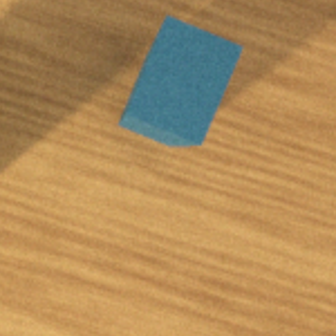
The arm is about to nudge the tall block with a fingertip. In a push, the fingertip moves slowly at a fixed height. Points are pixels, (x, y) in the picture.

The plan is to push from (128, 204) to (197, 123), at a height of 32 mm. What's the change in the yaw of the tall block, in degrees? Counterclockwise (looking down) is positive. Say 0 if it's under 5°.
31
